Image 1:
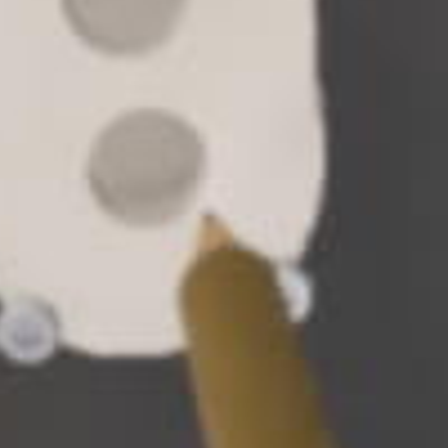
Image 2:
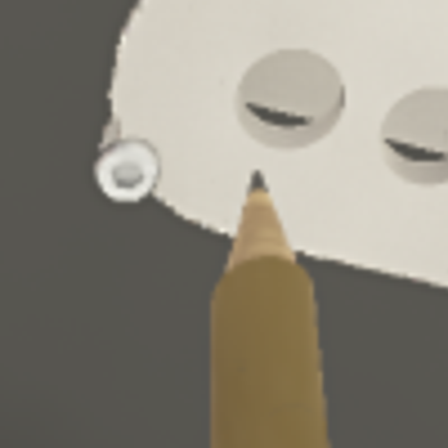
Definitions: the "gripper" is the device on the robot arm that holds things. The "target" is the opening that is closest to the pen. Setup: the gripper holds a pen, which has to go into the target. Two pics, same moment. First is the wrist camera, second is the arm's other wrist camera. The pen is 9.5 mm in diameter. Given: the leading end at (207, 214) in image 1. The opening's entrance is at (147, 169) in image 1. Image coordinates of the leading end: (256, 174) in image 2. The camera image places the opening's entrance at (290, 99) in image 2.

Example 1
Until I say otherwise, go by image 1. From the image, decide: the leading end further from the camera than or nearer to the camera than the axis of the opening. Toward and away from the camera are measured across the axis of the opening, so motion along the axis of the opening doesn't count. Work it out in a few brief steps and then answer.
Image 1: leading end at (207, 214), opening at (147, 169)
Image 2: leading end at (256, 174), opening at (290, 99)
Let g be the gap along the axis, d the offset away from image 1's camera, and s the offset to the right in image 1
s ≈ 5.2 mm
In image 1 it looks 4.7 mm out along the axis: 0.38 g + 0.92 d - 0.03 s = 4.7
In image 2 it looks 7.7 mm out along the axis: 0.43 g - 0.24 d + 0.87 s = 7.7
Solving: g = 8.4 mm, d = 1.8 mm
Final answer: further

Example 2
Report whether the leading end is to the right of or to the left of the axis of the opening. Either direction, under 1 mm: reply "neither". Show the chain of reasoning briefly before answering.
Leading end at (207, 214), opening at (147, 169)
Gap along the axis ≈ 8.4 mm
Pushed straight in, it lands at (201, 179)
Its miss has a component of 52.2 px to the right
Scale that way ≈ 10.03 px/mm
Offset = 52.2 / 10.03 = 5.2 mm
Final answer: right

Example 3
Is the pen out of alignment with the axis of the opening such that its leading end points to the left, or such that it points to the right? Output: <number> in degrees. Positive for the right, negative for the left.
-2

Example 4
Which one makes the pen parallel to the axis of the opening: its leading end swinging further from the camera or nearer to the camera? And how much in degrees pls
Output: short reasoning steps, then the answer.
If it were straight, the pen would be seen about 23° from end-on
It's seen about 19° from end-on
Its back end leans 23 - 19 = 4° nearer to the camera, so its leading end points further from the camera
Final answer: nearer, 4°
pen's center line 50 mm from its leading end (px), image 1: (263, 422)
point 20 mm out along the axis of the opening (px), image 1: (157, 256)
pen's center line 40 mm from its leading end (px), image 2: (268, 428)
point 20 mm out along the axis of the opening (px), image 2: (285, 187)
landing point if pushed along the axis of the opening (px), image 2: (260, 137)
